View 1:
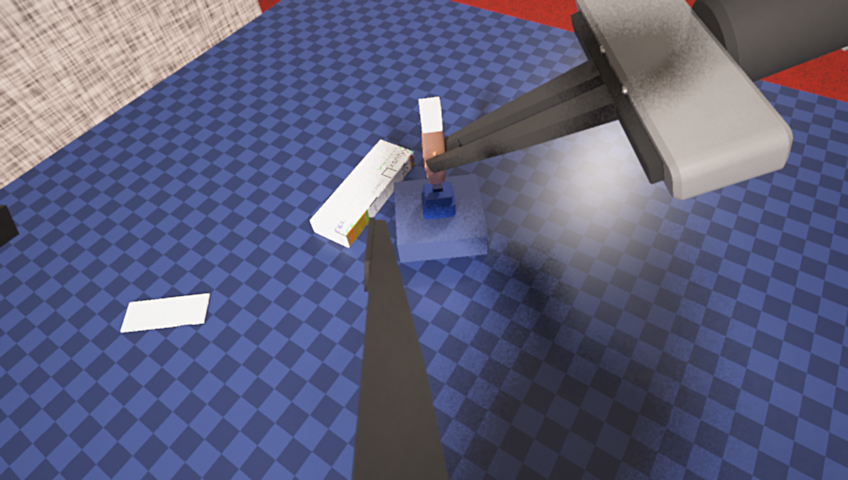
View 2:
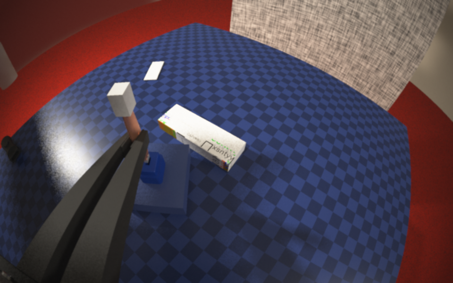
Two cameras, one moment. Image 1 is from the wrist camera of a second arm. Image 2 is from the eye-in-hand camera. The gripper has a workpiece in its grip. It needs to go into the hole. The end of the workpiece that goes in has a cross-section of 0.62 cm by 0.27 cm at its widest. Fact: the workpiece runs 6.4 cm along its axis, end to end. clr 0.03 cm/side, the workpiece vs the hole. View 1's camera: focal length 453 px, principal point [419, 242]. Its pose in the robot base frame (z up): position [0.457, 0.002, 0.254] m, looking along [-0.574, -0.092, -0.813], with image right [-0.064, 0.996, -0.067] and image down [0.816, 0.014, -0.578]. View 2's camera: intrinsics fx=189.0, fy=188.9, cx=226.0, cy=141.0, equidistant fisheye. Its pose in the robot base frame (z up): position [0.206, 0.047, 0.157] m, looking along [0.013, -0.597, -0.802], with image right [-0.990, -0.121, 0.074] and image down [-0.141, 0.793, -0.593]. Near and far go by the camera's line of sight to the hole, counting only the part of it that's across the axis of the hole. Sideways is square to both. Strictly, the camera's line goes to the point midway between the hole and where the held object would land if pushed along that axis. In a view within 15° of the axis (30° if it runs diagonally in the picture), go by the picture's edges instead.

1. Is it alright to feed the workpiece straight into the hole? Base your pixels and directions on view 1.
Yes. It's lined up and straight, so push it straight in.

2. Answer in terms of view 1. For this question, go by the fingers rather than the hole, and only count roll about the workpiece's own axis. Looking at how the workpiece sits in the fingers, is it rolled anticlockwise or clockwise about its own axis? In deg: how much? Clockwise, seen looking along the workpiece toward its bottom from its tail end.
Hard to tell from this view: somewhere between 21° clockwise and 11° anticlockwise. I'd look again from closer, or from another side.
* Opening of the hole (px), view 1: [437, 190]
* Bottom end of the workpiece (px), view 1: [437, 187]
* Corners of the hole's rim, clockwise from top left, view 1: [432, 188], [442, 187], [443, 191], [432, 192]
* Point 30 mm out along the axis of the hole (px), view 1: [436, 155]
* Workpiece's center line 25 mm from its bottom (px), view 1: [434, 158]
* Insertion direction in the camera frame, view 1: [0.07, 0.58, 0.81]
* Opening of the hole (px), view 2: [148, 161]
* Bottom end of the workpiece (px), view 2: [147, 159]
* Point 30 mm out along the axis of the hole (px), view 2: [135, 136]
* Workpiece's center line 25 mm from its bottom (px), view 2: [137, 137]
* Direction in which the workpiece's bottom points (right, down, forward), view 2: [-0.08, 0.62, 0.78]
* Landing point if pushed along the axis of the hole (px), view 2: [148, 161]
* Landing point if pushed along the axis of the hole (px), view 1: [437, 190]

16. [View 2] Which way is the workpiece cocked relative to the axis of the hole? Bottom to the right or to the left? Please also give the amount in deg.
1° left
